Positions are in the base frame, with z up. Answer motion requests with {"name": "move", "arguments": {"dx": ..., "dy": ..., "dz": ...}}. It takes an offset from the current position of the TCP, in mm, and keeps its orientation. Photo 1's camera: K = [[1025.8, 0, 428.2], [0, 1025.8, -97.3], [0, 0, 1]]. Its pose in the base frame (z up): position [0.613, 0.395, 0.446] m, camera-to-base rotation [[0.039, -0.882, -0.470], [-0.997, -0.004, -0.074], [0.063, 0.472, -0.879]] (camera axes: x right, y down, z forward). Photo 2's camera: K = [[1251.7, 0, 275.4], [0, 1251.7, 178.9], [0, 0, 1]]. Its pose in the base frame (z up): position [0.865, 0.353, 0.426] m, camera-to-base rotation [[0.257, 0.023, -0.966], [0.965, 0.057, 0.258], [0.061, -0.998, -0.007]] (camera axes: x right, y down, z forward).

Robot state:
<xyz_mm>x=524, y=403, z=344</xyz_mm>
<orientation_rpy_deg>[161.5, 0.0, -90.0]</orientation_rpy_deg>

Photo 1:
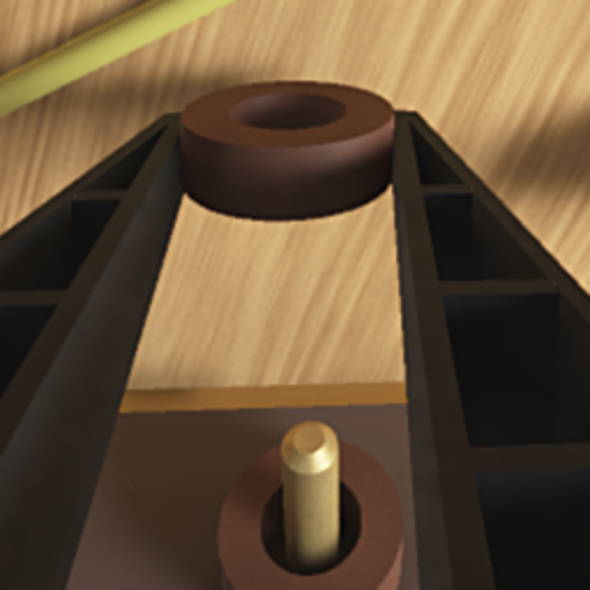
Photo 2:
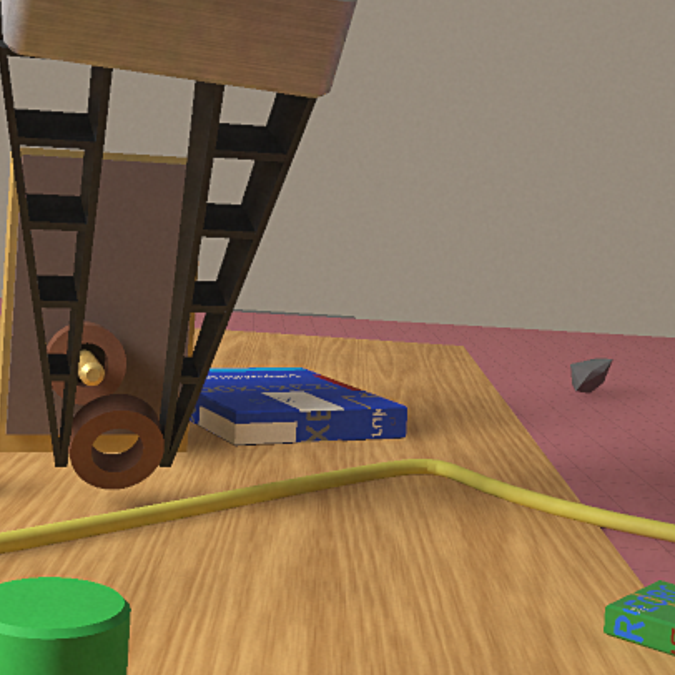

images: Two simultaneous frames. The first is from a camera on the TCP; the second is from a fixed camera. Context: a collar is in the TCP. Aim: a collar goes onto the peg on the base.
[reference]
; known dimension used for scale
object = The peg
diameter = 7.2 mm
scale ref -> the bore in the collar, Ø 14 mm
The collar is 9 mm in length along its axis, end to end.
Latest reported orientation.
[161.5, 0.0, -90.0]

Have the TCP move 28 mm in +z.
{"name": "move", "arguments": {"dx": 0, "dy": 0, "dz": 28}}

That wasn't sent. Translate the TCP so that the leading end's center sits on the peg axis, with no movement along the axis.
{"name": "move", "arguments": {"dx": 0, "dy": -2, "dz": 10}}
